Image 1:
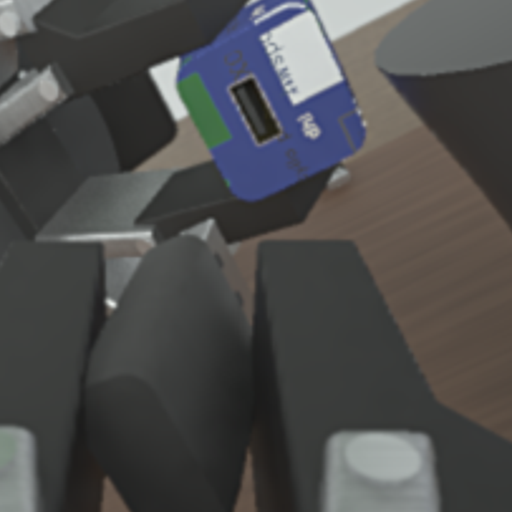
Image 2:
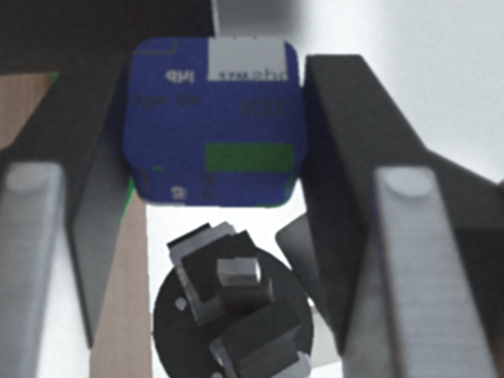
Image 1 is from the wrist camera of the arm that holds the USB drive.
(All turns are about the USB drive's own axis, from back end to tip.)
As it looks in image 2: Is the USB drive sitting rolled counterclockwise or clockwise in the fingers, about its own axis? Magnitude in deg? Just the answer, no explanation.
Clockwise, 28°
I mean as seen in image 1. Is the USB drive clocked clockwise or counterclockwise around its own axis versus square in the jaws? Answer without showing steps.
Counterclockwise
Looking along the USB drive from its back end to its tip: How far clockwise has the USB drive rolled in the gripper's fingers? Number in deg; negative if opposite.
-28
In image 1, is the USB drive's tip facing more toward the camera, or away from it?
Away
